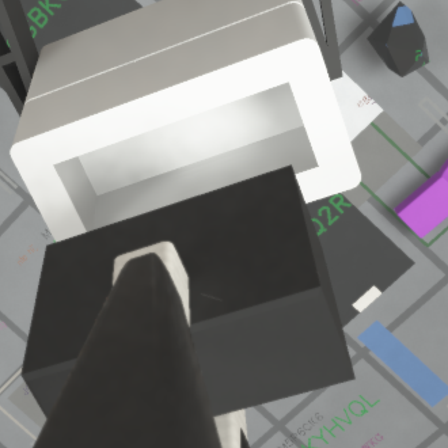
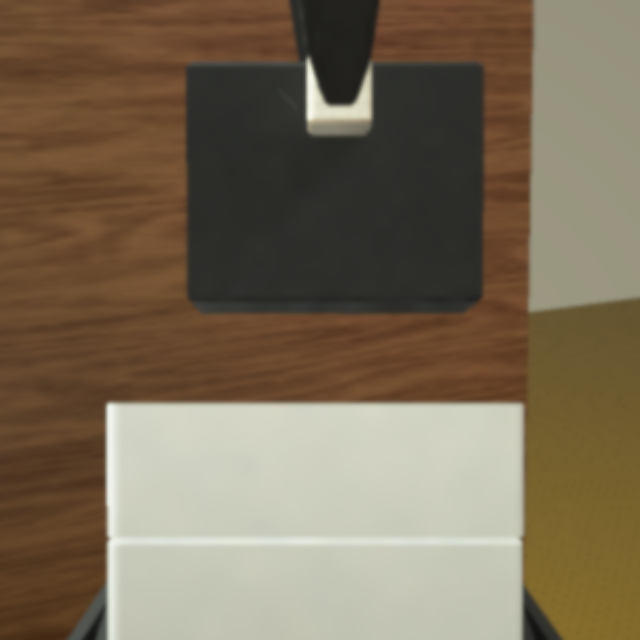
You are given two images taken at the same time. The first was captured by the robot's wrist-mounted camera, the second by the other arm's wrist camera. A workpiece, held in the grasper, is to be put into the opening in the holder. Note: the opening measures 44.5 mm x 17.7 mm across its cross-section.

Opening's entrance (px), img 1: [184, 165]
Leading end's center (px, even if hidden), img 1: [182, 243]
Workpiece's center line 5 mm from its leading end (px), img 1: [182, 259]
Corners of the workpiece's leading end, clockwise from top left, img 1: [52, 245], [287, 167], [315, 241], [87, 311]
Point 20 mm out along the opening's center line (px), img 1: [186, 223]
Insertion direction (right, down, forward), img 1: [0.06, -0.51, 0.86]
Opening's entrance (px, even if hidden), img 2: [314, 406]
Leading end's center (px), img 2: [333, 308]
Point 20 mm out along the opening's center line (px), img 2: [314, 272]
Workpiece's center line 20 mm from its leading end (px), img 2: [333, 177]
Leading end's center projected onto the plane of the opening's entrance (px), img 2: [333, 407]
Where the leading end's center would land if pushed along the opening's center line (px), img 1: [181, 198]
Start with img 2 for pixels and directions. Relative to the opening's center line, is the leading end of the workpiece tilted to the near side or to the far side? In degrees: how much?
0°
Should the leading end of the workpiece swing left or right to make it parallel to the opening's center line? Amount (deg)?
0°
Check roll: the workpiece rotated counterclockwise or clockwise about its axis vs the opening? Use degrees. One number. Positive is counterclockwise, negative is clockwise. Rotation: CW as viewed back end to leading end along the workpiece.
0
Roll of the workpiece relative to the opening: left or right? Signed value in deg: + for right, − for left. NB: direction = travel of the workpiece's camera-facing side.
0
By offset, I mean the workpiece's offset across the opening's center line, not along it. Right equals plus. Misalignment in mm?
3 mm
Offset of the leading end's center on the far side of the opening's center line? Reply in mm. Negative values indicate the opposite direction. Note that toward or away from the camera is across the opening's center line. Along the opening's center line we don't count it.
+6
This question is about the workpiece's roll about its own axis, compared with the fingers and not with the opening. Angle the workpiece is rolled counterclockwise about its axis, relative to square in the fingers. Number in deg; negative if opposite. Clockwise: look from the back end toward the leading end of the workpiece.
0
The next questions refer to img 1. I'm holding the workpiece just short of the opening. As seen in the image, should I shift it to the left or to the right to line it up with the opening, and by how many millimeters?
To the right, 1 mm
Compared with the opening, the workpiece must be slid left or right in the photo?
Right
